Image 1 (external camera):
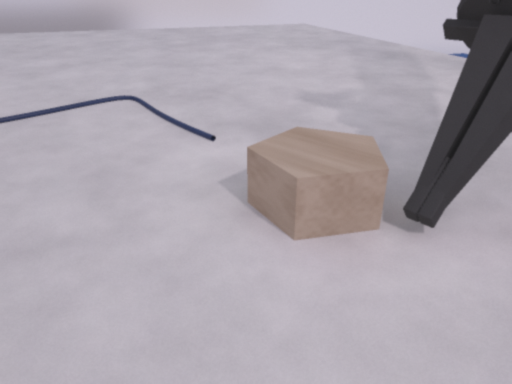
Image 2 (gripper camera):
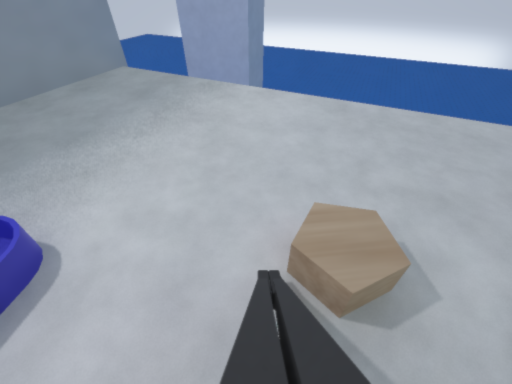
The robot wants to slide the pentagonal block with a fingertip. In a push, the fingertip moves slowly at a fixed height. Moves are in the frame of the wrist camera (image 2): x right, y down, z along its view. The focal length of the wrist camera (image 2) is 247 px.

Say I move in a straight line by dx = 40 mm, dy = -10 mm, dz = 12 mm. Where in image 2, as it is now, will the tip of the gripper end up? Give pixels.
(324, 256)

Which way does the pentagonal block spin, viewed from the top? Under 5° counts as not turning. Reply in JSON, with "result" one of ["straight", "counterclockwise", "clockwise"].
{"result": "clockwise"}
